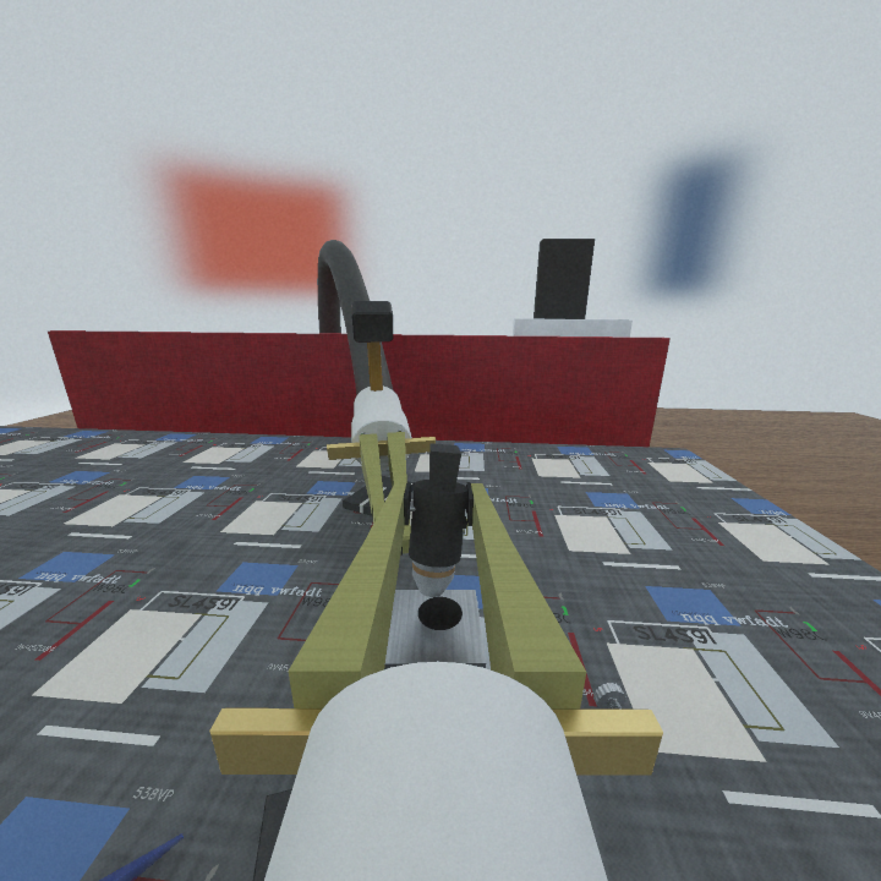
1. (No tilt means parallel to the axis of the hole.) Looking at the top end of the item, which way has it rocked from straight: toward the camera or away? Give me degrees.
Away from the camera, 11°
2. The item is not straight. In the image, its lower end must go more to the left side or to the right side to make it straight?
right
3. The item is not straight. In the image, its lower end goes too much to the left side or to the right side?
left
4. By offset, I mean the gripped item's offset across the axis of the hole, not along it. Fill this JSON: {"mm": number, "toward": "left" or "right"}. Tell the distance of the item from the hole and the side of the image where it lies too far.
{"mm": 4.9, "toward": "left"}
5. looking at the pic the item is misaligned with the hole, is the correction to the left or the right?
to the right
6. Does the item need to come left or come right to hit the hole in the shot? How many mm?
Right, 4.9 mm
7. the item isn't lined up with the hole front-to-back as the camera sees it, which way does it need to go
forward, toward the camera
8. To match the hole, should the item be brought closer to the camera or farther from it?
Closer
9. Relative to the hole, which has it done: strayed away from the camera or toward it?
away
